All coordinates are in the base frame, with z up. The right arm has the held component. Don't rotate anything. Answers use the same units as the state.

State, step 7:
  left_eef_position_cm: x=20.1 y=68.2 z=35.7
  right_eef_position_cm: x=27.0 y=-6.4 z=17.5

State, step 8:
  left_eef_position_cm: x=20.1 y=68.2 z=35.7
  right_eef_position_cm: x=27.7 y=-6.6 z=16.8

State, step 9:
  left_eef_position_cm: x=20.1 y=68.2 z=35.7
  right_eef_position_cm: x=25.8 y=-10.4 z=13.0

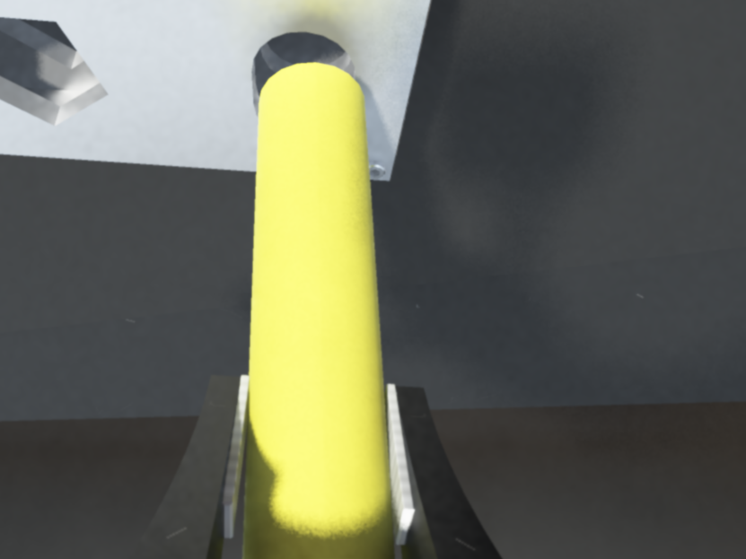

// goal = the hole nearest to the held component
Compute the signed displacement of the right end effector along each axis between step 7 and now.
x=-1.2 y=-4.0 z=-4.5

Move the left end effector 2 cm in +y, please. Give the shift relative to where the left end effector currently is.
x=0.0 y=2.0 z=0.0

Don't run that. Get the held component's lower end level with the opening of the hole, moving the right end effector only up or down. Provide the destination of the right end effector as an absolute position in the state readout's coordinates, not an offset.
x=25.8 y=-10.4 z=11.9
